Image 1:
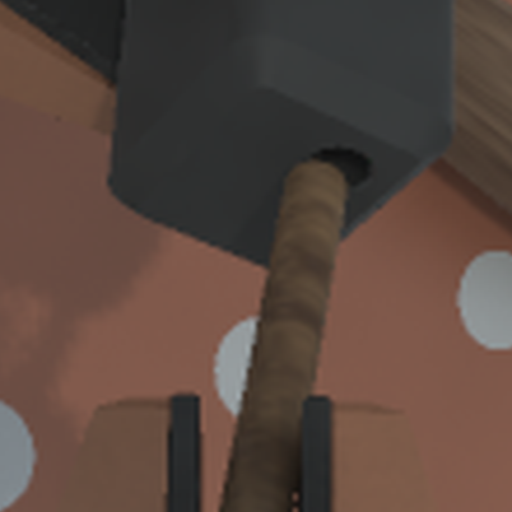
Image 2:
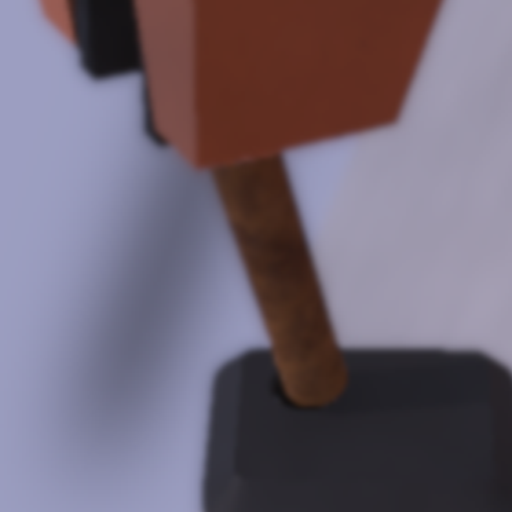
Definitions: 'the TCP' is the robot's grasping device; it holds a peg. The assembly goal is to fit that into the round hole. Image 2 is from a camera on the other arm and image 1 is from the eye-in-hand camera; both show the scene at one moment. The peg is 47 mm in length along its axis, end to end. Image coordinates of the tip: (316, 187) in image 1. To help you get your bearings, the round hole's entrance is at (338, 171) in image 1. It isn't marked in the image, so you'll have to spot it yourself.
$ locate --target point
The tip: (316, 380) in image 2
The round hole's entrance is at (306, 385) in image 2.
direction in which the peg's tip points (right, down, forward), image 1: [0.12, -0.71, 0.69]

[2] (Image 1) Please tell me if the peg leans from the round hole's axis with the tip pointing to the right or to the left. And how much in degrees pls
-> right, 5 degrees

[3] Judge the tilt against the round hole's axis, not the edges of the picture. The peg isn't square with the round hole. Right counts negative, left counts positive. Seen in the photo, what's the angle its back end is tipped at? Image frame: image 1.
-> 5°
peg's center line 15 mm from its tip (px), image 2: (265, 223)
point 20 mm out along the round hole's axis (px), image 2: (298, 118)

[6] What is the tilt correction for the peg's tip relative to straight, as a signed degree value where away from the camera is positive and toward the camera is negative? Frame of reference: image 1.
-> -15°

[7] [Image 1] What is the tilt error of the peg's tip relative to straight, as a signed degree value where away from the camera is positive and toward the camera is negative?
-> +15°
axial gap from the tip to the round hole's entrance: 1.5 mm
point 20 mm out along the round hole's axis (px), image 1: (329, 415)
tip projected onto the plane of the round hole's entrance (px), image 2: (316, 397)
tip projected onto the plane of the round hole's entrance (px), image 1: (317, 170)
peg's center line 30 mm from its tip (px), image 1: (260, 490)

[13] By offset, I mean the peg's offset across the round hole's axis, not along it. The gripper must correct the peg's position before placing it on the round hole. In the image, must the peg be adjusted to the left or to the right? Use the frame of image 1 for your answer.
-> To the right
